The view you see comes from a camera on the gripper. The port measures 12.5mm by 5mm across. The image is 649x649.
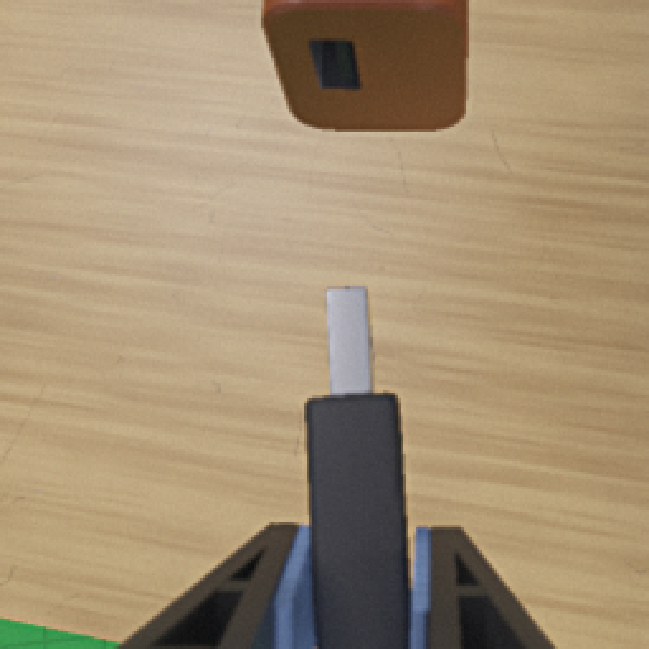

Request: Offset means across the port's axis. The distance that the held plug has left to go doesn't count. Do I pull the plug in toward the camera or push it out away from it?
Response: Pull it in toward the camera, 4.1 mm.

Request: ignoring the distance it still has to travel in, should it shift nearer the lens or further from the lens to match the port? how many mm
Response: nearer the lens, 4.1 mm

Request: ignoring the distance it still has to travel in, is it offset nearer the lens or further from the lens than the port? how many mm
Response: further from the lens, 4.1 mm

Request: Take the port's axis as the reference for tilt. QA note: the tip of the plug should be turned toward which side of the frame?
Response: Right

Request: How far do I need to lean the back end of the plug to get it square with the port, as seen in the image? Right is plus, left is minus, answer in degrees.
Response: -5°

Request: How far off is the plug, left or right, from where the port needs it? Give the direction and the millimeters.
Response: 2.5 mm right
